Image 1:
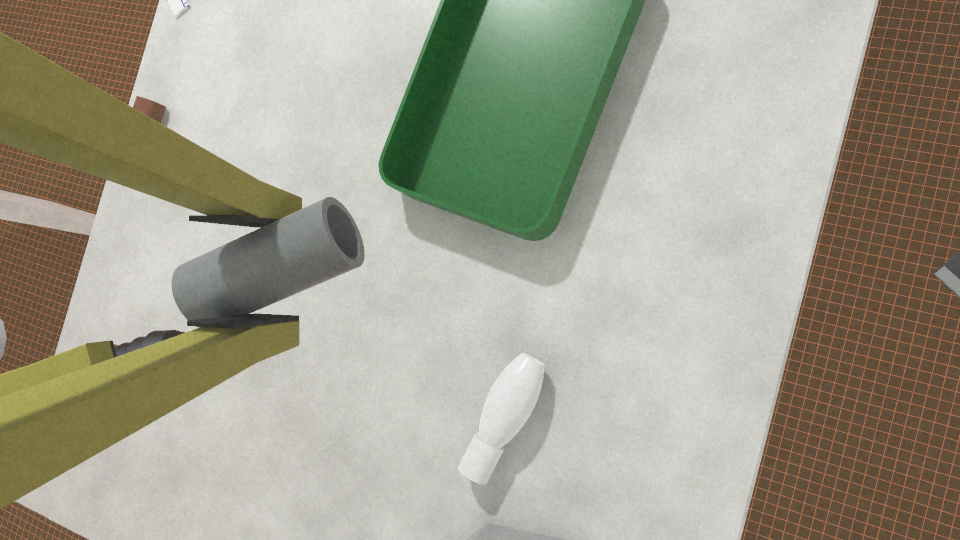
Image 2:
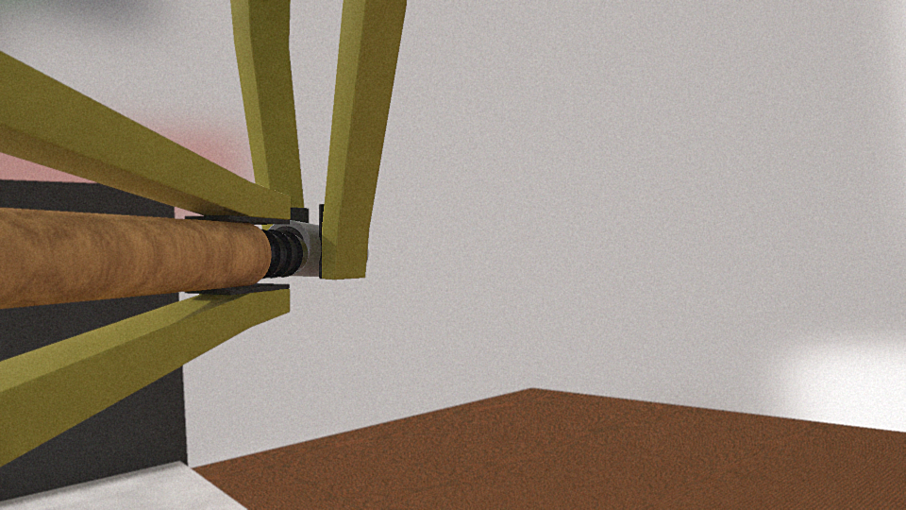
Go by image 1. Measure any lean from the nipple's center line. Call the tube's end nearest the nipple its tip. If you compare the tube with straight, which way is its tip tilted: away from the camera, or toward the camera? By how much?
Toward the camera, 3 degrees

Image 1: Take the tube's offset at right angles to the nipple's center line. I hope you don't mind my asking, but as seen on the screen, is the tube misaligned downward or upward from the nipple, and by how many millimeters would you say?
Upward, 10.1 mm

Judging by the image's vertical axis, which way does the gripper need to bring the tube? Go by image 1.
Down
